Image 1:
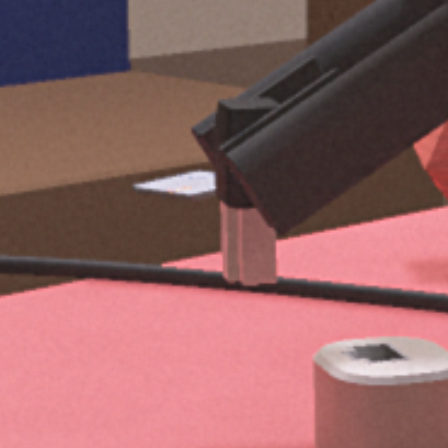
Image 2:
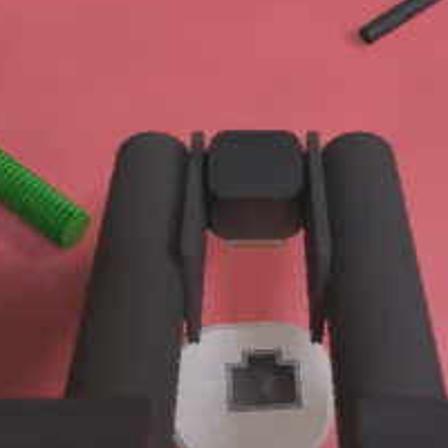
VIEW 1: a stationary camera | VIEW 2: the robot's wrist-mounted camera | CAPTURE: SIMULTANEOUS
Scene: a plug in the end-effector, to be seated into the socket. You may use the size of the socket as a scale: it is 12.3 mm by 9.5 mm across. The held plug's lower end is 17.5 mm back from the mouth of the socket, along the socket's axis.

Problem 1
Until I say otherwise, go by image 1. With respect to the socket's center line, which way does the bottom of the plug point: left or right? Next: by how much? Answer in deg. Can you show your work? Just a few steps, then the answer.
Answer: Bottom at x=253, y=277
30 mm back along its center line: x=249, y=123
If it were straight, that would be at x=249, y=123
The difference has a component of 0.0 px right
At about 5.3 px/mm, that's 0.0 / 5.3 = 0.0 mm
Its back end leans asin(0.0 / 30) = 0° that way
Answer: 0 degrees

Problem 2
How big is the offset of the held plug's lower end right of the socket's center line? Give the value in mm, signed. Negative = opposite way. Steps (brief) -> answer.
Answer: Bottom at x=253, y=277, socket at x=378, y=353
Gap along the axis ≈ 17.5 mm
Pushed straight in, it lands at x=255, y=365
Its miss has a component of 123.6 px left
Scale that way ≈ 5.07 px/mm
Offset = 123.6 / 5.07 = 24.4 mm
Answer: -24.4

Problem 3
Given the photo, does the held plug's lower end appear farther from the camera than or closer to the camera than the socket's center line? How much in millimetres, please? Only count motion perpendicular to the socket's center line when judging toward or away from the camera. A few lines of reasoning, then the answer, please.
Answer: Bottom at x=253, y=277, socket at x=378, y=353
Gap along the axis ≈ 17.5 mm
Pushed straight in, it lands at x=255, y=365
Its miss has a component of 10.3 px closer to the camera
Scale that way ≈ 1.32 px/mm
Offset = 10.3 / 1.32 = 7.8 mm
Answer: 7.8 mm closer

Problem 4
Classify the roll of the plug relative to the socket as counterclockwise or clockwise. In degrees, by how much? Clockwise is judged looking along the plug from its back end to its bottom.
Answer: 3 degrees clockwise
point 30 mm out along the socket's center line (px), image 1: x=377, y=205
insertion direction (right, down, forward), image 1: [-0.01, 0.96, 0.28]
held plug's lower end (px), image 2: x=255, y=231
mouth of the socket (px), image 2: x=263, y=385
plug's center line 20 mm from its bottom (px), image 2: x=255, y=194
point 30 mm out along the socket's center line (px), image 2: x=265, y=364
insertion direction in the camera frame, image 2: [0.00, 0.32, 0.95]
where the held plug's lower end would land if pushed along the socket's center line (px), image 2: x=255, y=255
